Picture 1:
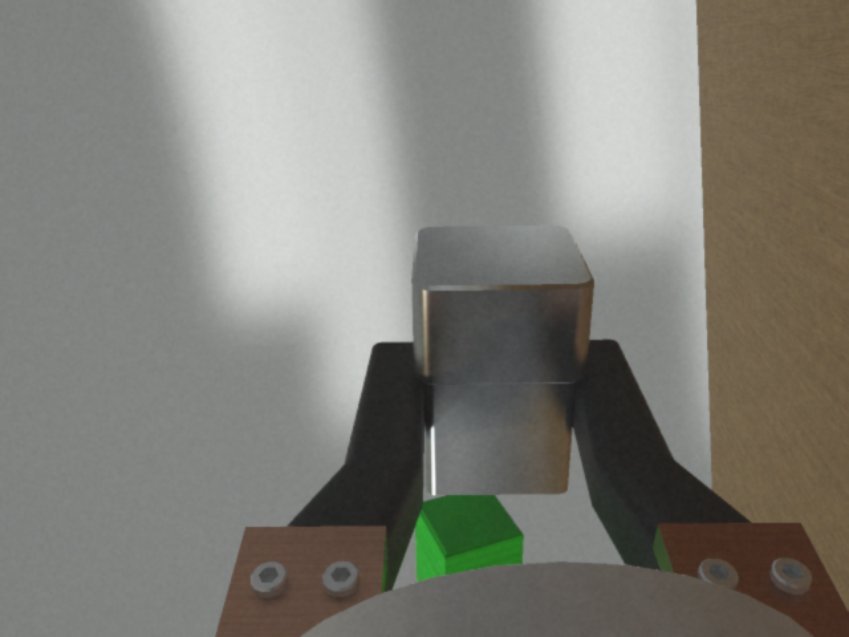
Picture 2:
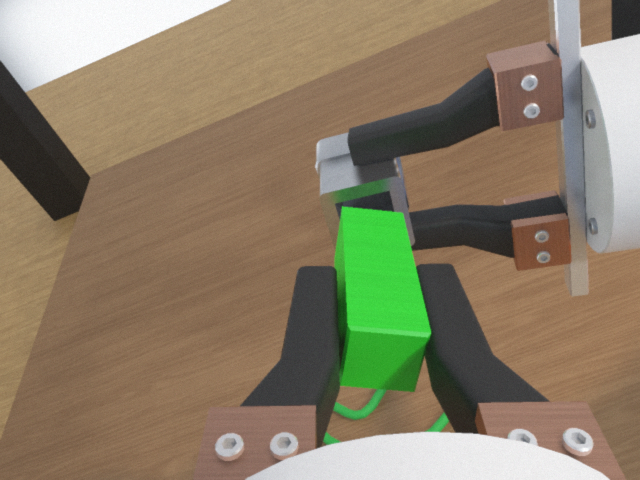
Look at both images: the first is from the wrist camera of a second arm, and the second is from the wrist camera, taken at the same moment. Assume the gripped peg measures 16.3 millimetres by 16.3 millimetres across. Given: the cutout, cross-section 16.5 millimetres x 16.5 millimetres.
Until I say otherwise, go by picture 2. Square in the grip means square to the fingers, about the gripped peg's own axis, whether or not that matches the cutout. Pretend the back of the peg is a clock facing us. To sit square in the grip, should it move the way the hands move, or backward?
It should move backward, 8.1°.
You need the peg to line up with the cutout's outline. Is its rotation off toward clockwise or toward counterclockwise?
It's off toward clockwise.
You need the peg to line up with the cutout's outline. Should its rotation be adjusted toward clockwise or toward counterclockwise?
It should be adjusted toward counterclockwise.
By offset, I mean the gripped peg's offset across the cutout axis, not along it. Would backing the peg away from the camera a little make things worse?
No
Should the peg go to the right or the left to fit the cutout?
It should go to the right.
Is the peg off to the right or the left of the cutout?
It's off to the left.
